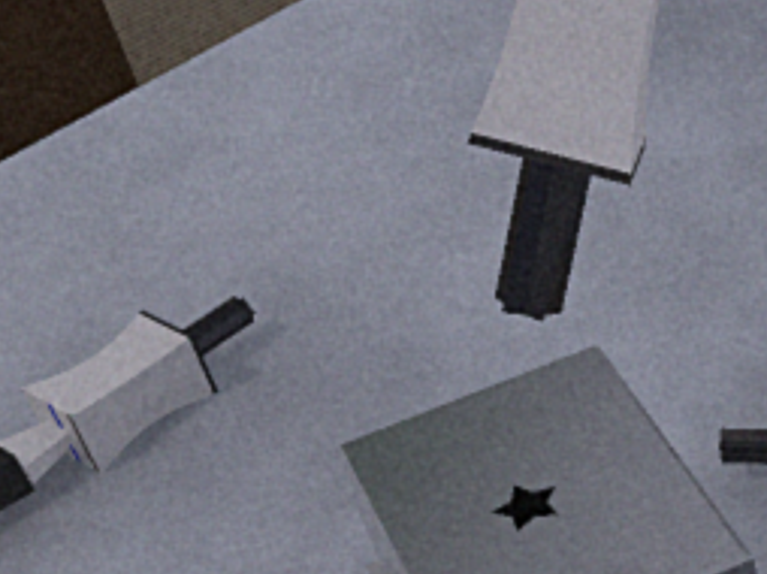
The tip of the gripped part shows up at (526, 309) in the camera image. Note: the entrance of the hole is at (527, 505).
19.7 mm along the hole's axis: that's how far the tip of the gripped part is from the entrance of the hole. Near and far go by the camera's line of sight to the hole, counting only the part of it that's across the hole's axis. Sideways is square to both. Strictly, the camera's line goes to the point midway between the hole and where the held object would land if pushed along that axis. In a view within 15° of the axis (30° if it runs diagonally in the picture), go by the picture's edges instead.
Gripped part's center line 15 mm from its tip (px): (559, 150)
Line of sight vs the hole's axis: 49°
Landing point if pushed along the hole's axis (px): (572, 469)

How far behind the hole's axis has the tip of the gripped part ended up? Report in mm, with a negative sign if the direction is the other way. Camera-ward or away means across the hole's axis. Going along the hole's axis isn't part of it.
+3.3

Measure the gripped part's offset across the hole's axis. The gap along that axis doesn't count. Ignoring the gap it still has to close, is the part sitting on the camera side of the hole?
No

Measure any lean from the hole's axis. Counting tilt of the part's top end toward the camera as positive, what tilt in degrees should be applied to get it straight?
14°

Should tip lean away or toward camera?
away

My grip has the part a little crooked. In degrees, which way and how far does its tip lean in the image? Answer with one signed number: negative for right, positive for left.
26°

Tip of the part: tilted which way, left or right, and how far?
26° to the left

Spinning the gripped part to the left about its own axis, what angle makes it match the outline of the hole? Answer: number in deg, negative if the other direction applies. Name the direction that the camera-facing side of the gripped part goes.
-28

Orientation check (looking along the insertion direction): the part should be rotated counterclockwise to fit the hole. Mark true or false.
True
